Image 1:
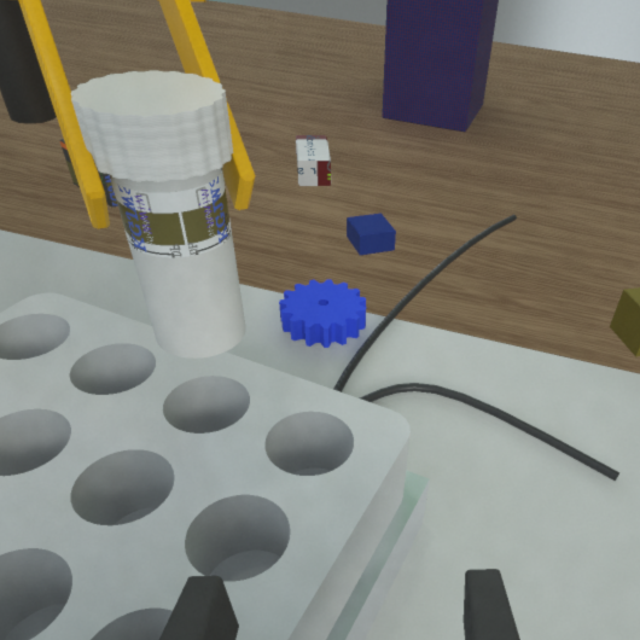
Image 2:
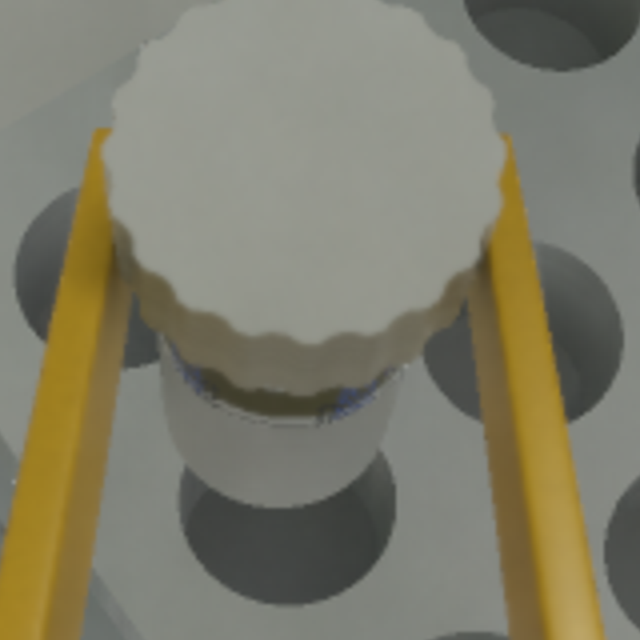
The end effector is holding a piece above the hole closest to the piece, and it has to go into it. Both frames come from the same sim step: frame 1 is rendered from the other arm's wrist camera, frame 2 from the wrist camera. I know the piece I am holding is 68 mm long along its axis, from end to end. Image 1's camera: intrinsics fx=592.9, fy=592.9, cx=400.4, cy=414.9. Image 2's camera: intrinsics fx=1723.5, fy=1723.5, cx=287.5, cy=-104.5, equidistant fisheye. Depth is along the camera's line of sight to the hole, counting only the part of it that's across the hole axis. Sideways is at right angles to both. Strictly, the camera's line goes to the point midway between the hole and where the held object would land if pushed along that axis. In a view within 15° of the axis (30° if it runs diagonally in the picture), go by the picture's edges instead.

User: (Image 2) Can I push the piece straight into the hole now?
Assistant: Not yet. Shift the piece 3 mm right and 4 mm towards the camera. Then slide it straight in.
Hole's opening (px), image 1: [207, 403]
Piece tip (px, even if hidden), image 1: [202, 333]
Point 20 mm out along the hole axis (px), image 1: [197, 358]
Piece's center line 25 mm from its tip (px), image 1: [186, 260]
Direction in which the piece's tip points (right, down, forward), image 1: [-0.06, 0.72, 0.70]
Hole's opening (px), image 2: [287, 500]
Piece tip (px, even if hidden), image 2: [277, 401]
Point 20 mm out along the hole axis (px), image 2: [293, 460]
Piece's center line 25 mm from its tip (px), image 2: [285, 330]
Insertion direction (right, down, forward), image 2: [-0.04, 0.57, 0.82]
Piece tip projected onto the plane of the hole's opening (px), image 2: [269, 472]
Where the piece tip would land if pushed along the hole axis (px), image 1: [217, 408]
